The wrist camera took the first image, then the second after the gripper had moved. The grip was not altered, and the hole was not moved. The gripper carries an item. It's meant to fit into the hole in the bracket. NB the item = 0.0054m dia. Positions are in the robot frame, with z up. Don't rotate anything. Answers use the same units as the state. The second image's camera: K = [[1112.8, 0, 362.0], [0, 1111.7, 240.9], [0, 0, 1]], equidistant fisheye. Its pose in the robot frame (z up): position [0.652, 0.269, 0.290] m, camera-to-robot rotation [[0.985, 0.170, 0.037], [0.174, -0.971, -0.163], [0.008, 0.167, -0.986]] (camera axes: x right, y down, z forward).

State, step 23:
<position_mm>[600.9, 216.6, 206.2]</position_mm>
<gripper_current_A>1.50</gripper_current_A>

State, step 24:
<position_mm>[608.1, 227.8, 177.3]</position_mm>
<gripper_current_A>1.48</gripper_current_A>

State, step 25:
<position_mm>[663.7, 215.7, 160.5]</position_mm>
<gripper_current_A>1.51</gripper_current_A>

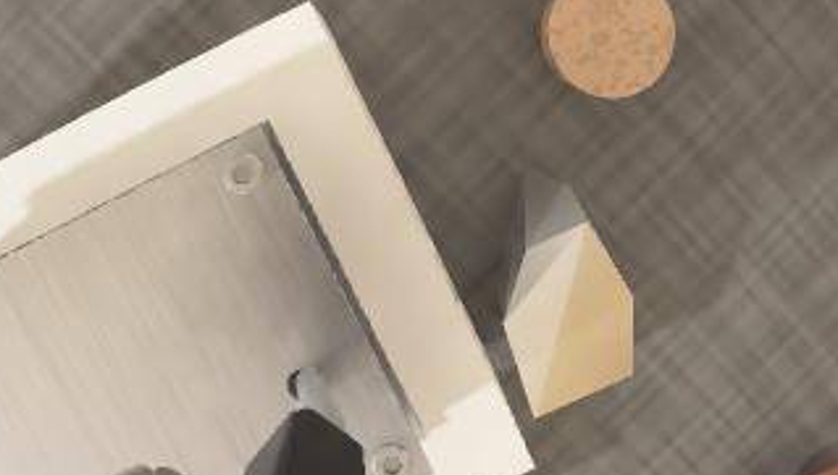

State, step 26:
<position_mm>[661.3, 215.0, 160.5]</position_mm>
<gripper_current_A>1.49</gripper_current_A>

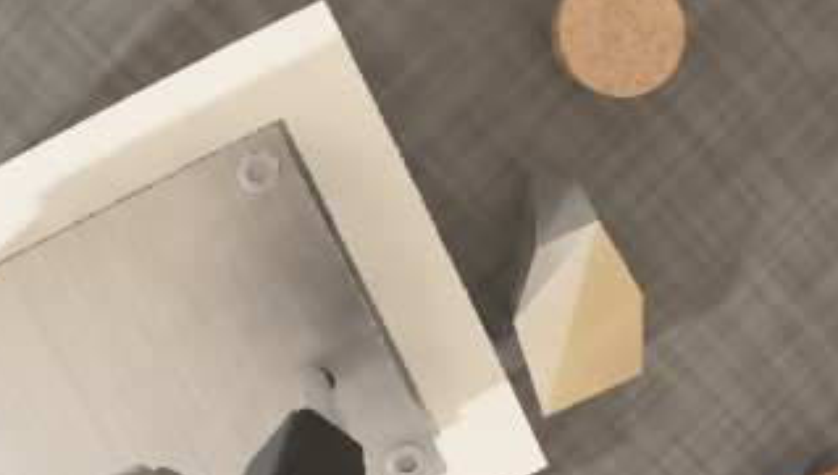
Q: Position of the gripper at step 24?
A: [608.1, 227.8, 177.3]
